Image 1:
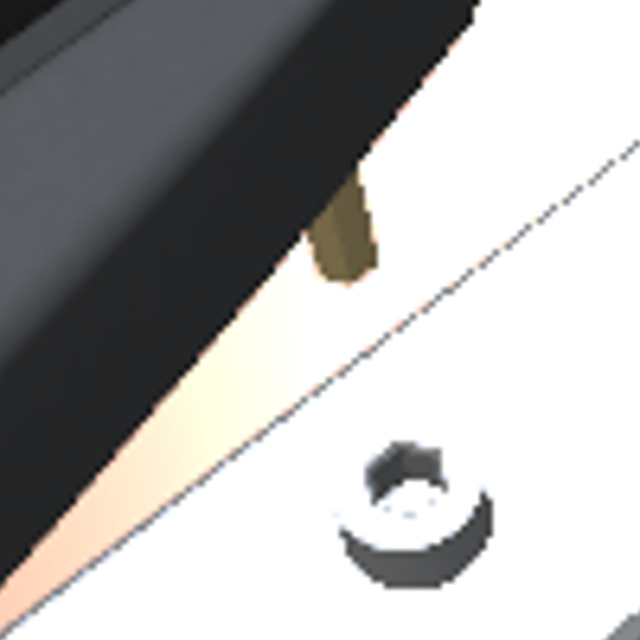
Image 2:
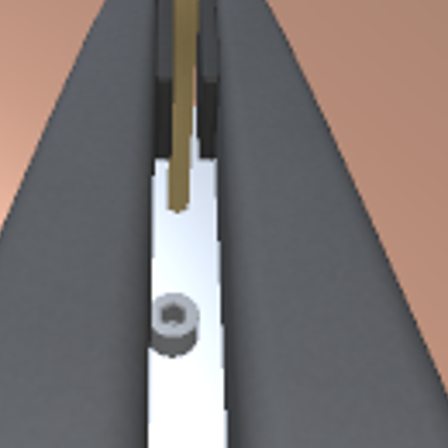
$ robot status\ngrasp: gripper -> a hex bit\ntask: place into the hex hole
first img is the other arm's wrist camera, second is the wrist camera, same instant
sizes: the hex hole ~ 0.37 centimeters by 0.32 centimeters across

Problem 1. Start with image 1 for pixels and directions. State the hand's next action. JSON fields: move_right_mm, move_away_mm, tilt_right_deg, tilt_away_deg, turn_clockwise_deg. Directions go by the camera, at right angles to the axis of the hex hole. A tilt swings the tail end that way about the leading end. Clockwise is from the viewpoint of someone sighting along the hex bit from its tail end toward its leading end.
{"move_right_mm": 0.1, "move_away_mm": 0.1, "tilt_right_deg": 0, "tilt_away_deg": 0, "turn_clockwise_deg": 0}
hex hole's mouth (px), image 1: (405, 477)
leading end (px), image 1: (347, 257)
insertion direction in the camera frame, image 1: [-0.02, 0.53, 0.85]
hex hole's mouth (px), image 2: (173, 314)
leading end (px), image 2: (177, 205)
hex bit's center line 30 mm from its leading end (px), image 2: (185, 25)
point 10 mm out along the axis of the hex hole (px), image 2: (175, 268)
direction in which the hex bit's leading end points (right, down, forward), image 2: [-0.06, 0.82, 0.57]
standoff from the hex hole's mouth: 22.8 mm
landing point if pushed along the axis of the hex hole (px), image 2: (173, 314)
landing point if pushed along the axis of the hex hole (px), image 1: (404, 479)
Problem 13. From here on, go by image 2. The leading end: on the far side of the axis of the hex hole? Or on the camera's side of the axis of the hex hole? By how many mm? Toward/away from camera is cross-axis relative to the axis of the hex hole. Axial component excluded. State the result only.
camera's side, 0.1 mm
